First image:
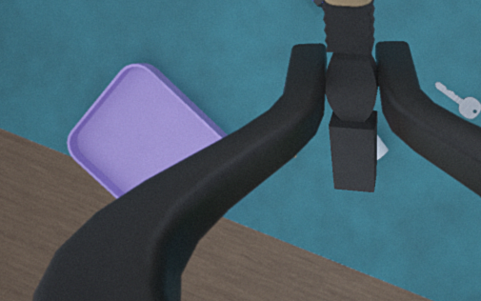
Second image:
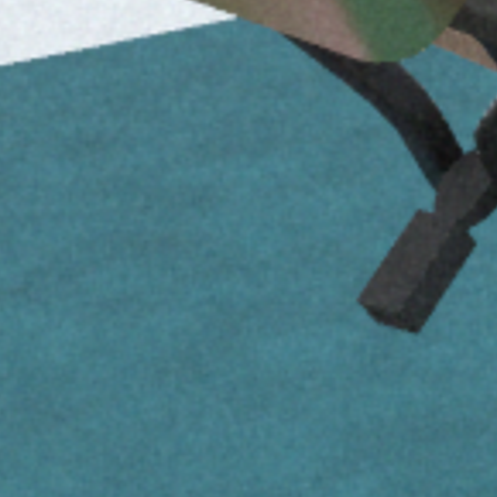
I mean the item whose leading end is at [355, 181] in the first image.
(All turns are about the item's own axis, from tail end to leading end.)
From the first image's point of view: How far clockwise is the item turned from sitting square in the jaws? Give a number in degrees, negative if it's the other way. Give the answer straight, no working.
10
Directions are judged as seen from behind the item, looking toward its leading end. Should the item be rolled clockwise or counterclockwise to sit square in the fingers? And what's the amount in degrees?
Counterclockwise, 10°
